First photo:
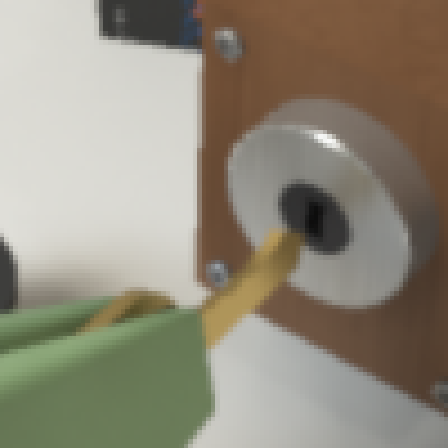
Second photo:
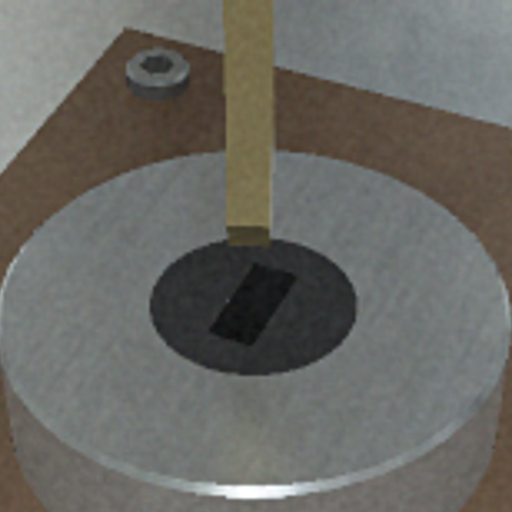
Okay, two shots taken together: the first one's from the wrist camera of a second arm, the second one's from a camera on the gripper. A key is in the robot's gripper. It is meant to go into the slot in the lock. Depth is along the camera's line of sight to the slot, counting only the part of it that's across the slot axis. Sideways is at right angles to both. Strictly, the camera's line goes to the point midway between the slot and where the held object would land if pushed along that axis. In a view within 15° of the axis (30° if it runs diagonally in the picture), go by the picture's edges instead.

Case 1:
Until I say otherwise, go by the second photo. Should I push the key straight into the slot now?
Not yet. Twist the key 22 degrees clockwise, as seen from its tail end. Then push it straight in.
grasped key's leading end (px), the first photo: [295, 237]
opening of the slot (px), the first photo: [314, 218]
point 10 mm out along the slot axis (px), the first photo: [274, 256]
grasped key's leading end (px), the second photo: [250, 235]
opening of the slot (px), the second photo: [253, 304]
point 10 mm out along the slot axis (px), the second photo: [252, 158]
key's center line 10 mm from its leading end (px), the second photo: [249, 76]
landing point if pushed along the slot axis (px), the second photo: [251, 303]
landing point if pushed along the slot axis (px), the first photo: [315, 219]
